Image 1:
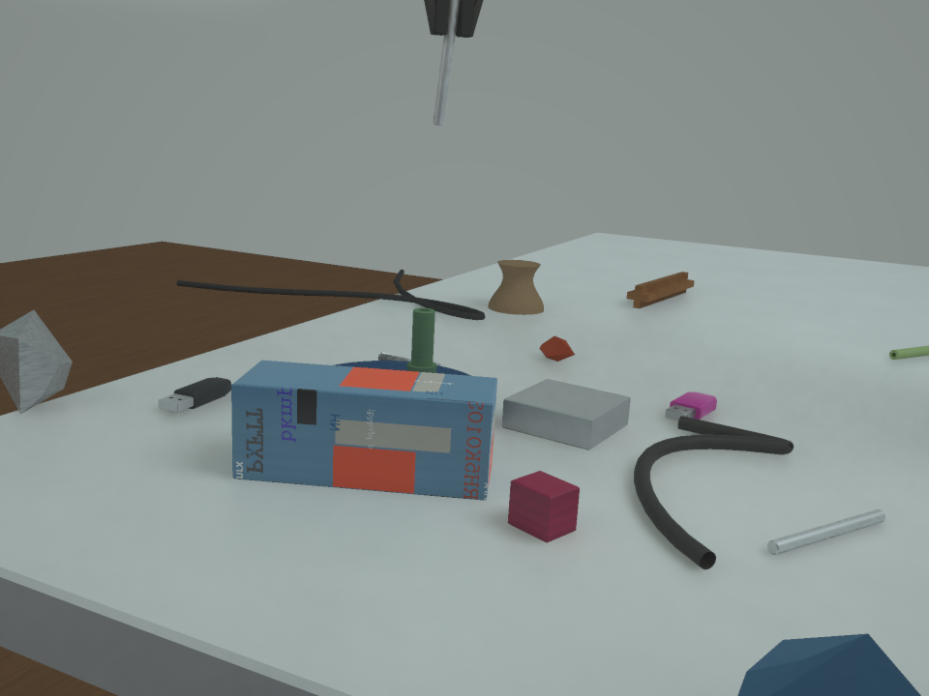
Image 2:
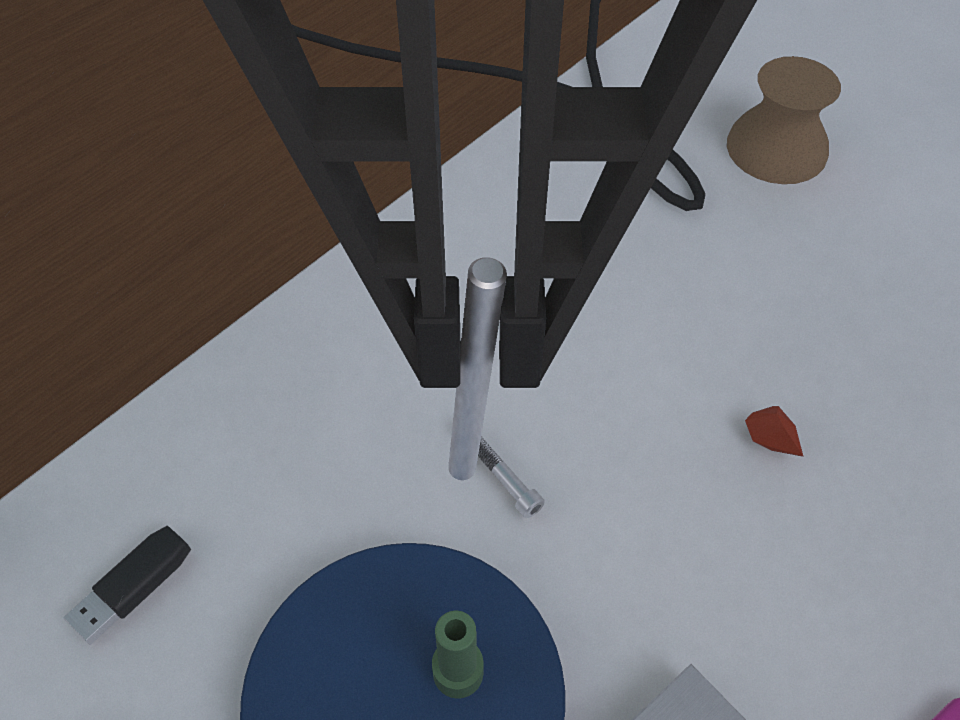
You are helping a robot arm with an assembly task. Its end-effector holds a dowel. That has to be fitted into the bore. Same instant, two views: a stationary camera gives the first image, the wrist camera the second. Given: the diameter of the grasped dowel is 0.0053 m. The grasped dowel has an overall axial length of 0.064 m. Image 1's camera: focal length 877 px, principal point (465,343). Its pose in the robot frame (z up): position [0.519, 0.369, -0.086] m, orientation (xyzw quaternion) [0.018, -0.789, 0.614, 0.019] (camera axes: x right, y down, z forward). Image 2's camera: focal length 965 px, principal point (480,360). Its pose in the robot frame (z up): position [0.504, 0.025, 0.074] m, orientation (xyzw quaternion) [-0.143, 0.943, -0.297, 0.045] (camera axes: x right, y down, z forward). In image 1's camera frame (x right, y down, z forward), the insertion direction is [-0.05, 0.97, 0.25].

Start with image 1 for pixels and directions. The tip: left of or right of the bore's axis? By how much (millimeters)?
3.0 mm right

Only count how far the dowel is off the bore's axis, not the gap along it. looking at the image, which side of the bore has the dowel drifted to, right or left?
right

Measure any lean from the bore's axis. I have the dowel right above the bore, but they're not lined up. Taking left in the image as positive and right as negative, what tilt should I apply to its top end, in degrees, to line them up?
5°

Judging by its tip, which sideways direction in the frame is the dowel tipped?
Left

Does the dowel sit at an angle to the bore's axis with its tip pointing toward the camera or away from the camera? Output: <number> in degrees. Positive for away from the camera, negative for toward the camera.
+3

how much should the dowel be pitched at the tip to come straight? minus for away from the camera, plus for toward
+3°

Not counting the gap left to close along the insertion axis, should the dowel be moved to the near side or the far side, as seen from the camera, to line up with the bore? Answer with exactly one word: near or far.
near

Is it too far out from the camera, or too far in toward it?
Too far out from the camera, 0.7 mm.
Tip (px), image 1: (438,125)
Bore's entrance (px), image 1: (424,310)
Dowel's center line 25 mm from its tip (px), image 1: (445,70)
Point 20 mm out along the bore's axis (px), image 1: (425,270)
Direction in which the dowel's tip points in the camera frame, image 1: [-0.14, 0.95, 0.29]
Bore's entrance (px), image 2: (455,629)
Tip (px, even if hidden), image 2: (461,468)
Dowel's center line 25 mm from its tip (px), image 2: (470,406)
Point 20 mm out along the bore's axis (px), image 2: (453,602)
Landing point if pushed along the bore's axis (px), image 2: (467,630)
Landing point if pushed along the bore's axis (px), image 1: (430,310)

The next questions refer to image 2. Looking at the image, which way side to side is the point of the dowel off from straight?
Left

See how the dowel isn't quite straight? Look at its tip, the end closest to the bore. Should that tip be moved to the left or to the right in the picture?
Right

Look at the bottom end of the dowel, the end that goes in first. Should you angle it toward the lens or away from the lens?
toward
